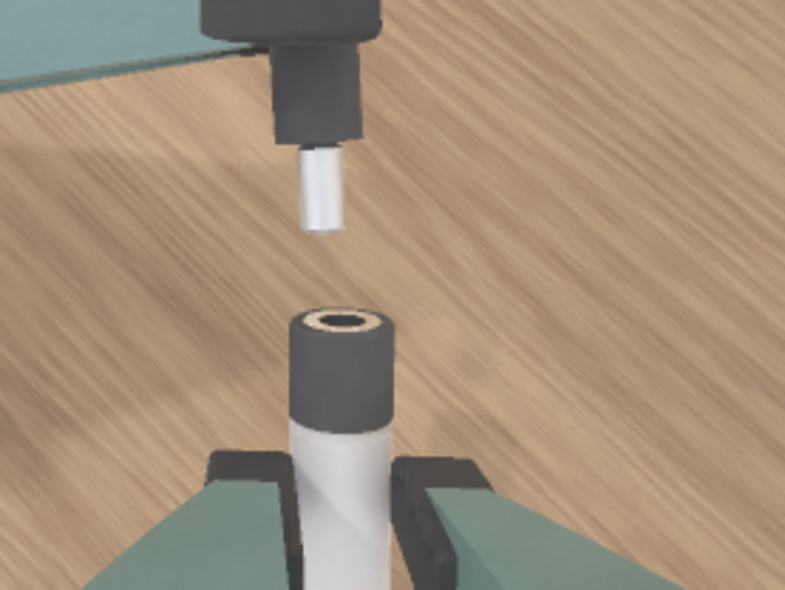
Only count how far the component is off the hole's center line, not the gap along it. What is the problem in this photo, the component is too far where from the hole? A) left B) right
A
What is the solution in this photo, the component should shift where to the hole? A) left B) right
B
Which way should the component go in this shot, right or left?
It should go right.
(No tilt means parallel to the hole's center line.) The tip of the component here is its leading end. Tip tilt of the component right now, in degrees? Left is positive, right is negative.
-4°
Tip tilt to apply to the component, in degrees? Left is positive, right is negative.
+4°
